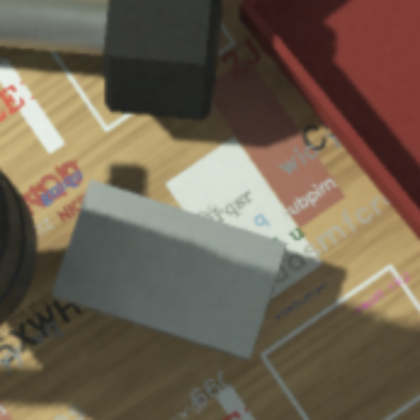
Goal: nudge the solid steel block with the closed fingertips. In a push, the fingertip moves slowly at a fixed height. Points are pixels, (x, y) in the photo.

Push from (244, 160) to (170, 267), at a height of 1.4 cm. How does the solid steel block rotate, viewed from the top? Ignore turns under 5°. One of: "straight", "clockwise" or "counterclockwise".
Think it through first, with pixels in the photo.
In the photo, it goes mostly down.
The center of mass is at (170, 271).
The push's line passes through the center of mass.
Pushing down, through the center of mass, slides it with almost no turn.
Answer: straight
